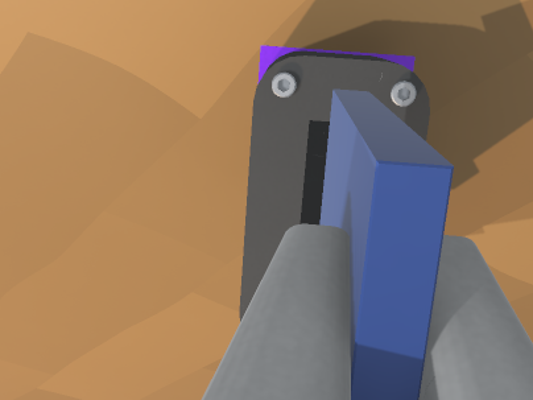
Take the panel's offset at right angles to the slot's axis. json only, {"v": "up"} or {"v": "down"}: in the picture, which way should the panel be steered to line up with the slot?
{"v": "down"}
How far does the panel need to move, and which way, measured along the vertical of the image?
7.5 mm toward the bottom
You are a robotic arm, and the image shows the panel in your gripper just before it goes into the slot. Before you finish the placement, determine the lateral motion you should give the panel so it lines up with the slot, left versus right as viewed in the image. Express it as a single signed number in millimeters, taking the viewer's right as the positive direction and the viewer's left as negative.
-3.1 mm
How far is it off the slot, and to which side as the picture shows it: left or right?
3.1 mm to the right
